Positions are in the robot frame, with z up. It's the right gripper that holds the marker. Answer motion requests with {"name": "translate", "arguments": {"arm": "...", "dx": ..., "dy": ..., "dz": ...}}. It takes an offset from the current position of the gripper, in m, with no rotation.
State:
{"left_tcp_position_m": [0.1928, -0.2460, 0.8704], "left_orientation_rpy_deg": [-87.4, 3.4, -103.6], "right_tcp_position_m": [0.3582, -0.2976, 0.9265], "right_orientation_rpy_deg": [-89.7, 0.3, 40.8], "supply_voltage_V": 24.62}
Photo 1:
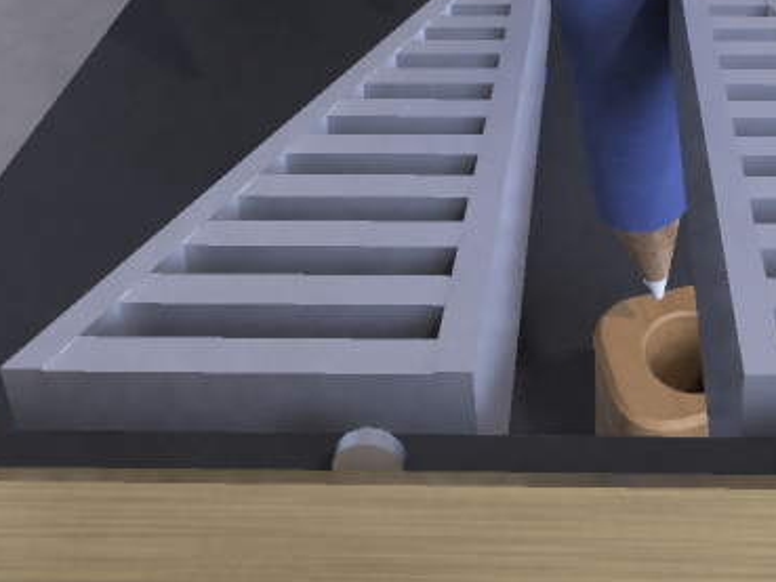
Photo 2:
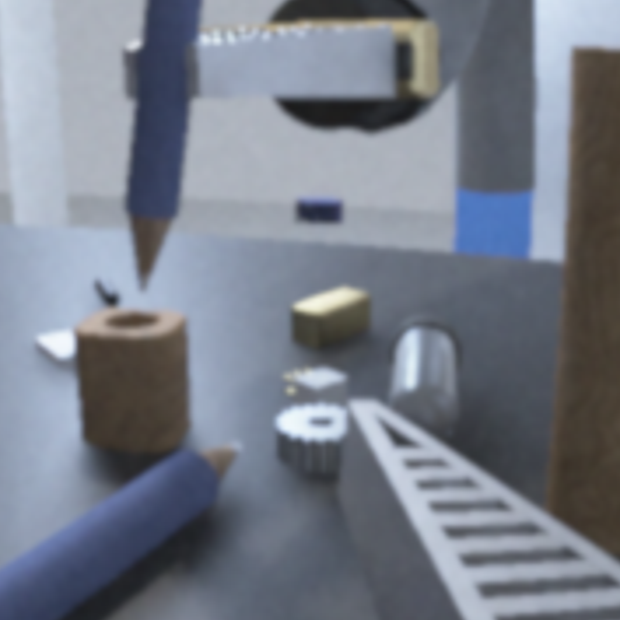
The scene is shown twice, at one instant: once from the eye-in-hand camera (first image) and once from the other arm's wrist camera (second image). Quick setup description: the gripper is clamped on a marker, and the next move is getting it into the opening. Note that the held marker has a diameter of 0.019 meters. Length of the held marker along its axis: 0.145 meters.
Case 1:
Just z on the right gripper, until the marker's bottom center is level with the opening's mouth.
{"name": "translate", "arguments": {"arm": "right", "dx": 0.0000, "dy": 0.0000, "dz": -0.0119}}
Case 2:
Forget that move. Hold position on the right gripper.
{"name": "translate", "arguments": {"arm": "right", "dx": 0.0000, "dy": 0.0000, "dz": 0.0000}}
